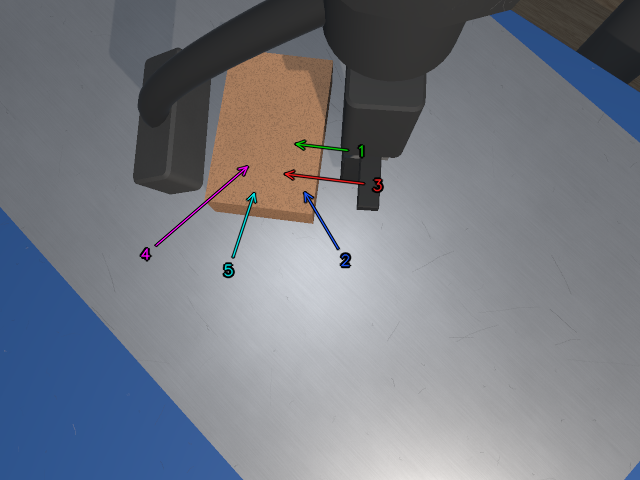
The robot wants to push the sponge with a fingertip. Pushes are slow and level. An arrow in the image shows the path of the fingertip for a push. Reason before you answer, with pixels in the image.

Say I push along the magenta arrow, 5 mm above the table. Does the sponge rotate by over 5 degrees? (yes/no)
Center of mass: (272, 137)
Path: (155, 245) to (247, 166)
The line of the push goes through the center of mass.
The fingertip meets that side 50° from head-on, so it slides along it, and the force ends up right of the center of mass.
That turns it counterclockwise.
Answer: yes
